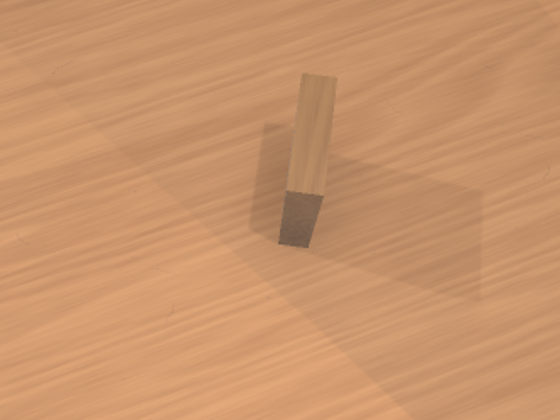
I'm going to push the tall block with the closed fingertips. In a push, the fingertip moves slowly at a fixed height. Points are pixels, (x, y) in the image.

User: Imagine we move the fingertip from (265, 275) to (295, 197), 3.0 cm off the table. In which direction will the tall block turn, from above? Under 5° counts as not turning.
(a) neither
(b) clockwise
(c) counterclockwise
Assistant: a
